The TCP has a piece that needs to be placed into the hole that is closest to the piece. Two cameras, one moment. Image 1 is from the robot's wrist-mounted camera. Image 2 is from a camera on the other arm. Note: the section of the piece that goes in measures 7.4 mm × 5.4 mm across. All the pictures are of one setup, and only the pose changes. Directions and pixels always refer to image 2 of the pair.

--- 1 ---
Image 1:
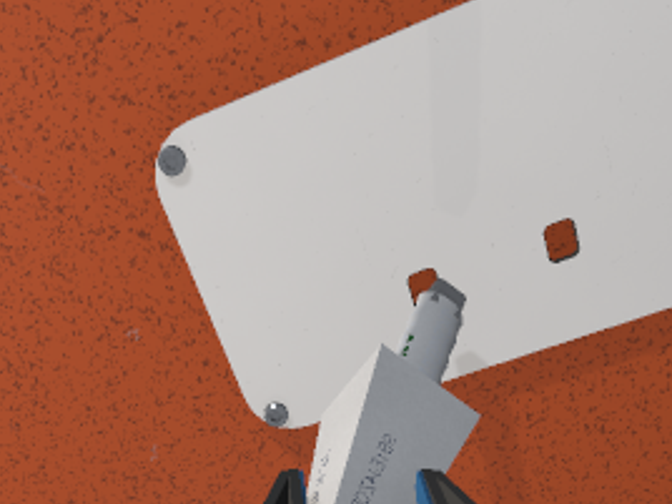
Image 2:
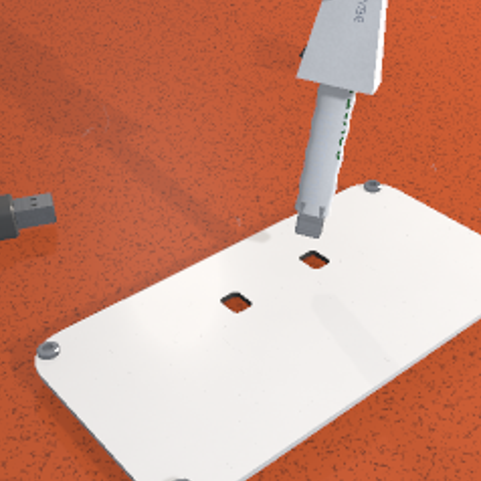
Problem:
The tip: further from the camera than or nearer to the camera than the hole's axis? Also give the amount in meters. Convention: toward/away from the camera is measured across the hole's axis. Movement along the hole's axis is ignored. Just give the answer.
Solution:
nearer, 0.0034 m

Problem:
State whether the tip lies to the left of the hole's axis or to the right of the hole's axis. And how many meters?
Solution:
left, 0.0017 m

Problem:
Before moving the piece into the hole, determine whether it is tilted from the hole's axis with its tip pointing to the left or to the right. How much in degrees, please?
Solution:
left, 12°
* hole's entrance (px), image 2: (314, 259)

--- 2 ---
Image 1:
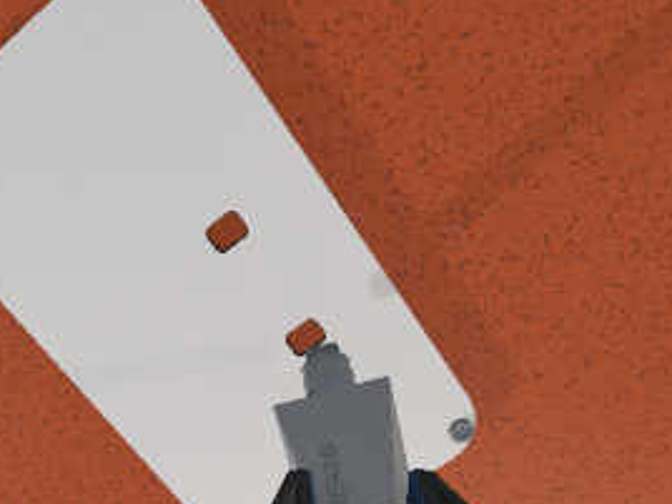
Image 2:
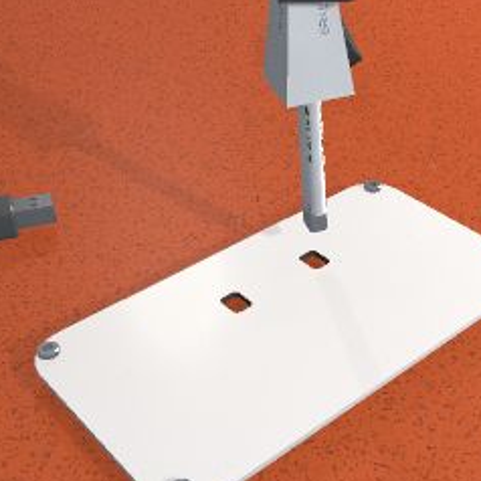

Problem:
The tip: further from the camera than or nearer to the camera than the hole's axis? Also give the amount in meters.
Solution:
further, 0.0034 m

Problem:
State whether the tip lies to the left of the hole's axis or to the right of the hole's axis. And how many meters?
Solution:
right, 0.0004 m

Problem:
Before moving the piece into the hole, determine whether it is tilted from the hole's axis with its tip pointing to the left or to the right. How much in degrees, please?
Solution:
right, 2°
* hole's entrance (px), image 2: (314, 259)

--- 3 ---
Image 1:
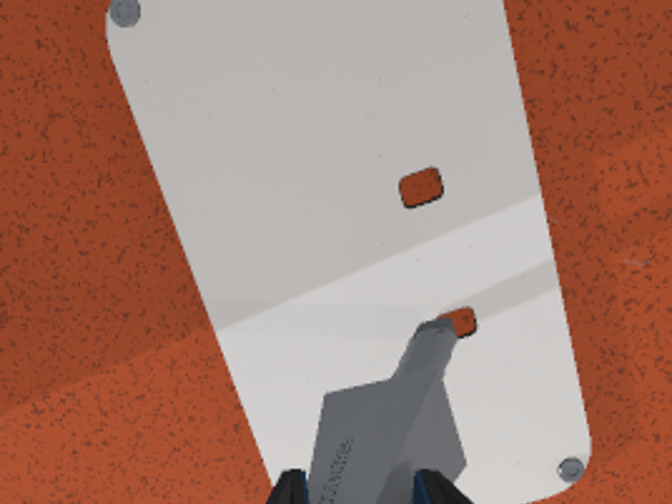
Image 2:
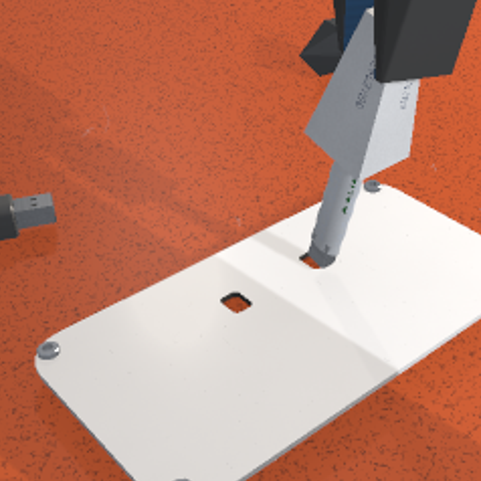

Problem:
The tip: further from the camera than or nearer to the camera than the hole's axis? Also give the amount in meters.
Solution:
nearer, 0.0039 m

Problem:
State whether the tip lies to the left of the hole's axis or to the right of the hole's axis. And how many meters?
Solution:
right, 0.0019 m

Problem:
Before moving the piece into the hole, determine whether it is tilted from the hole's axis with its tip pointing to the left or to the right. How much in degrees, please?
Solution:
left, 12°
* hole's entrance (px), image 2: (314, 259)

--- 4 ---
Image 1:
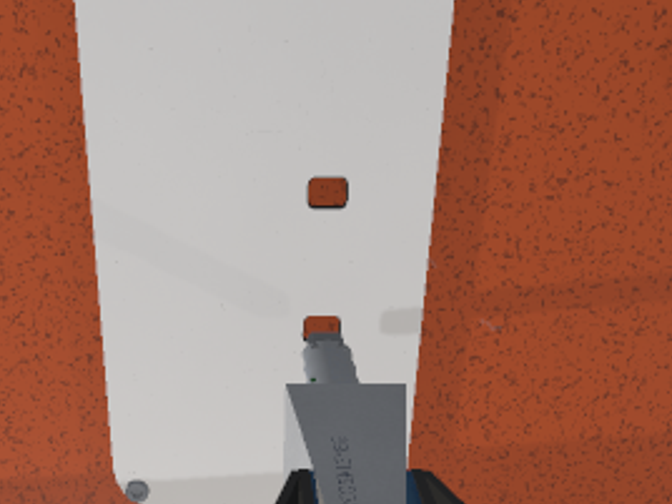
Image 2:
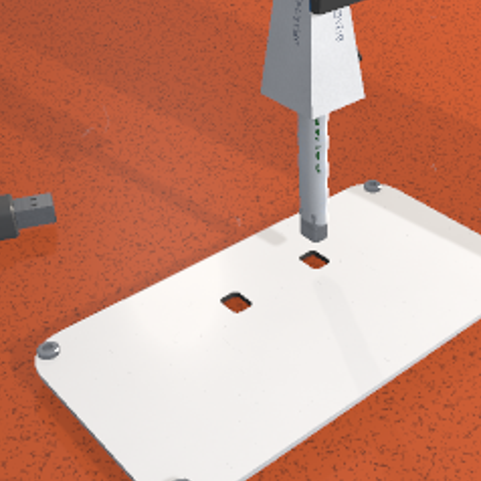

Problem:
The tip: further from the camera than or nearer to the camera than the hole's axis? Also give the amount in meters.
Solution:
0.0000 m

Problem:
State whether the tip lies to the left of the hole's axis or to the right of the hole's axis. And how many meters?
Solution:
0.0000 m

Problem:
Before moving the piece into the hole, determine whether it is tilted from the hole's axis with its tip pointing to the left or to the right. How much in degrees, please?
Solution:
0°
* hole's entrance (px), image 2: (314, 259)

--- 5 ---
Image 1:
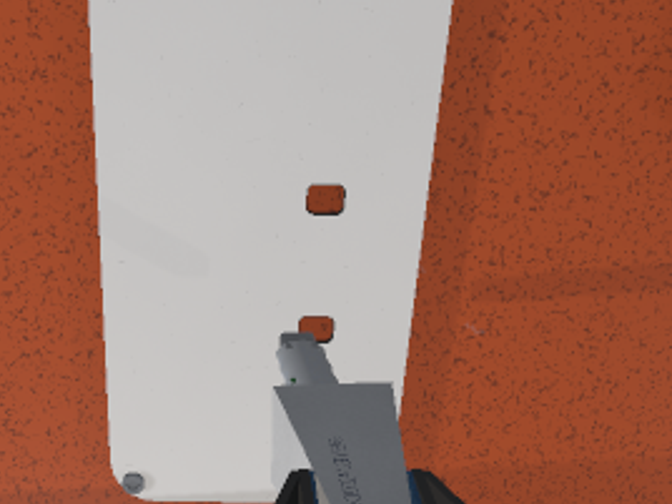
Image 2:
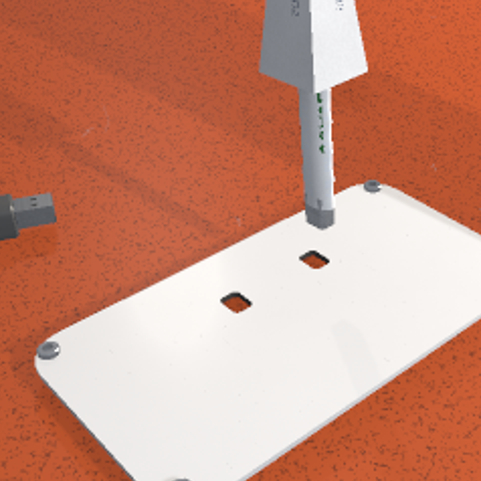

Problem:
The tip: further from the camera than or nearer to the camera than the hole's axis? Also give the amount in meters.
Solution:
nearer, 0.0068 m

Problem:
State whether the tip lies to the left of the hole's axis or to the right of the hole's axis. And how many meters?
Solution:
right, 0.0018 m

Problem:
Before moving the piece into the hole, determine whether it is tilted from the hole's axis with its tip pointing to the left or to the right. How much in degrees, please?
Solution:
right, 2°
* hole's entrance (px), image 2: (314, 259)

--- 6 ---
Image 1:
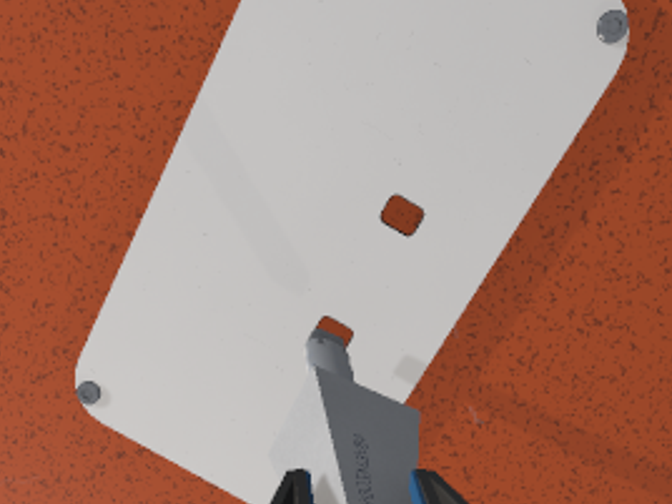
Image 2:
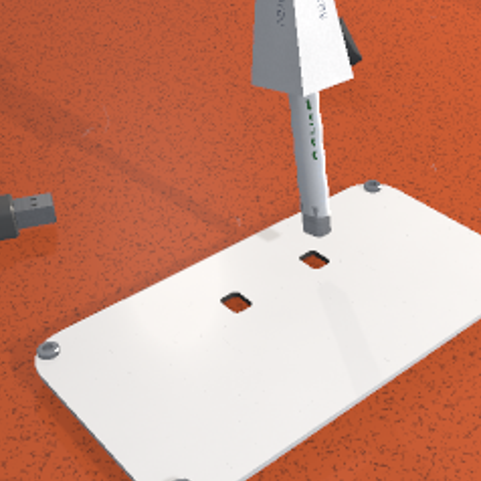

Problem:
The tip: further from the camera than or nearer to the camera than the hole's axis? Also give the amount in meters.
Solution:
nearer, 0.0009 m

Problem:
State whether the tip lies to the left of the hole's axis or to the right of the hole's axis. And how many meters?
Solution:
right, 0.0010 m

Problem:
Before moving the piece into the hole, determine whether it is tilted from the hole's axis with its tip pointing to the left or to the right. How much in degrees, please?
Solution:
right, 5°
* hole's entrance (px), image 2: (314, 259)
